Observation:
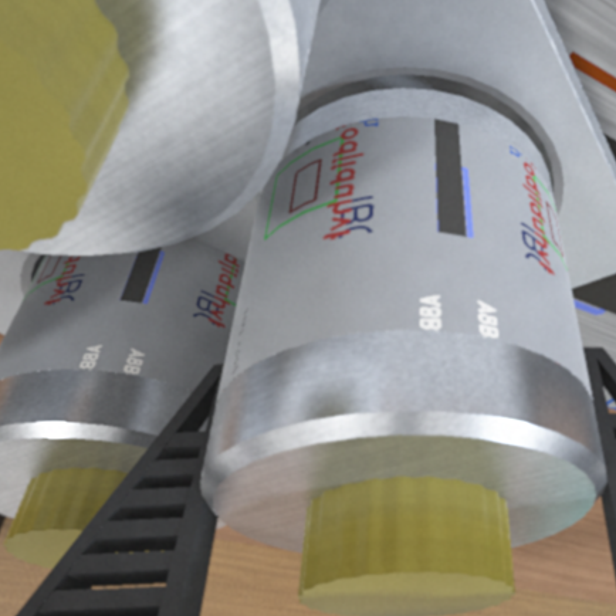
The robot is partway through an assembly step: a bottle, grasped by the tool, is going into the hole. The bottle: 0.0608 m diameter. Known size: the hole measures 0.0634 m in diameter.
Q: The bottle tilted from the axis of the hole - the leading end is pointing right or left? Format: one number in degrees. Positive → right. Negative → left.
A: 0
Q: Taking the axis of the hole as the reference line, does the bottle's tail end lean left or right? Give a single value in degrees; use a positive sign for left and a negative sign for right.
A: 0
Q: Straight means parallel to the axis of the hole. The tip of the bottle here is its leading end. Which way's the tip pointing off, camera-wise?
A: Toward the camera.
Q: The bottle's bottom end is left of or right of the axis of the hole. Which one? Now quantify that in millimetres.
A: Left, 0.4 mm
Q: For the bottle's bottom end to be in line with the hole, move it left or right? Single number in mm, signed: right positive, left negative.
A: 0.4
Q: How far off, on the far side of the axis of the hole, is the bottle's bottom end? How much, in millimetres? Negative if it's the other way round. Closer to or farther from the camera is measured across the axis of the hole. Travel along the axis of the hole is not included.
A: -2.5
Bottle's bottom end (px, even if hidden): [409, 204]
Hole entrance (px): [411, 205]
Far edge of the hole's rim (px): [410, 294]
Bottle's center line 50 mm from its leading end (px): [408, 416]
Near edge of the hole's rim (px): [412, 77]
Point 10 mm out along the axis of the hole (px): [410, 238]
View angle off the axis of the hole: 43°
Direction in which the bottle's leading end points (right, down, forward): [-0.04, -0.80, 0.60]
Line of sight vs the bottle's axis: 45°
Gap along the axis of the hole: 2.2 mm
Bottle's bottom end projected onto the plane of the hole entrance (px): [409, 197]
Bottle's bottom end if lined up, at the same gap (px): [411, 212]
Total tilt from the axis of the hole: 2°
